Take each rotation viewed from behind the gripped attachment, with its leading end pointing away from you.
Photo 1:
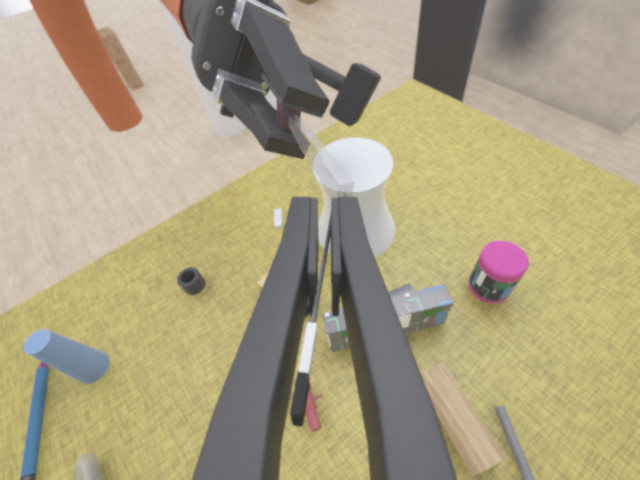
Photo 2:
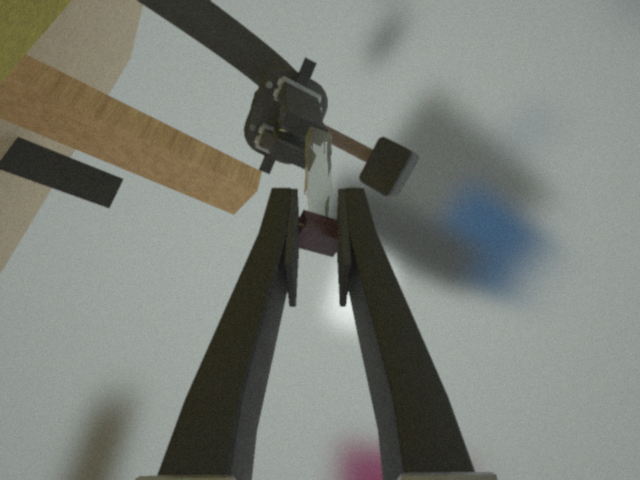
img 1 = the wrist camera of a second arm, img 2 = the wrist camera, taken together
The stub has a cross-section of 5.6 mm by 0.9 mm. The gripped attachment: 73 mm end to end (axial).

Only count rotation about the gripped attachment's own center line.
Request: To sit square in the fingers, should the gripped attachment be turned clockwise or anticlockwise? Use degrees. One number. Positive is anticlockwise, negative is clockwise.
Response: 22.0
